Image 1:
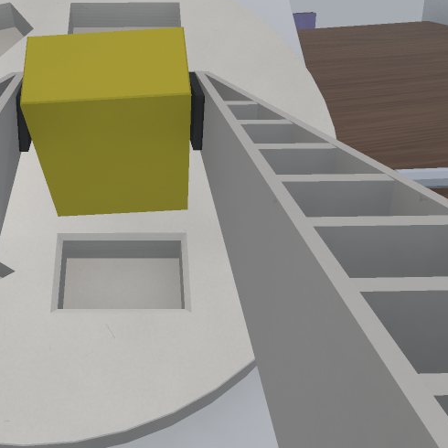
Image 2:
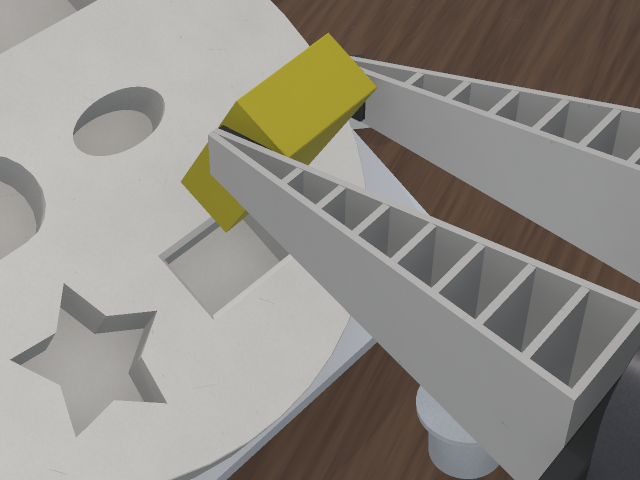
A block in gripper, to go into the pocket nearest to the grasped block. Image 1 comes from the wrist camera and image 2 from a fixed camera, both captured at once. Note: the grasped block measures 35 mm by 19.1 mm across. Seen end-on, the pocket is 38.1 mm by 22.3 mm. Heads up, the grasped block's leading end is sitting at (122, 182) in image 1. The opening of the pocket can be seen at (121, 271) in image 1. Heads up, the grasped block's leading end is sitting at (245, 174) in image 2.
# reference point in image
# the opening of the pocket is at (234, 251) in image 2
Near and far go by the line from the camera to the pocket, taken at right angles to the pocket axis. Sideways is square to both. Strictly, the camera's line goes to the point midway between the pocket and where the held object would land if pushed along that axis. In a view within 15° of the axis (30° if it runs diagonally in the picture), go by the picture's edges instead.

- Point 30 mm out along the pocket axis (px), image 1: (118, 224)
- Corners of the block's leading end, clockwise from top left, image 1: (61, 157), (181, 150), (187, 210), (58, 217)
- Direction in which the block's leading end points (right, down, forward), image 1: [0.06, 0.61, 0.79]
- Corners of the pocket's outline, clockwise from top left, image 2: (166, 257), (252, 193), (298, 245), (214, 313)
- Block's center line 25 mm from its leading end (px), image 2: (274, 137)
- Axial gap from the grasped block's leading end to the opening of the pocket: 32 mm
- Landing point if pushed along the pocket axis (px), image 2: (211, 221)
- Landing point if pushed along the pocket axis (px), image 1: (124, 236)
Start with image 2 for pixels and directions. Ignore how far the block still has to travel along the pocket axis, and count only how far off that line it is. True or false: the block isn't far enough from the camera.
False
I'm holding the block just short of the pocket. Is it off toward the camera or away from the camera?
It's off away from the camera.
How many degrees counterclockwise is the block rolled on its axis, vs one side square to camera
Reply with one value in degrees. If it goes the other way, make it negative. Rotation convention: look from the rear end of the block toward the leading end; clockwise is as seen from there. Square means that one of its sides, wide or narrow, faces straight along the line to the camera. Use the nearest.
-11.4
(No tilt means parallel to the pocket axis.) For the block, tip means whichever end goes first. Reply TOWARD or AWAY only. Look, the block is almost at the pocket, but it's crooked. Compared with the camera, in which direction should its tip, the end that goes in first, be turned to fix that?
TOWARD
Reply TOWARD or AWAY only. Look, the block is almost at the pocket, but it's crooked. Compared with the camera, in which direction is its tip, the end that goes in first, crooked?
AWAY
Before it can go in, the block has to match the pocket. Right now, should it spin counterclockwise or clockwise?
clockwise
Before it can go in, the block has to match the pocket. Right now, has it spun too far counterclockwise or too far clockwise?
counterclockwise
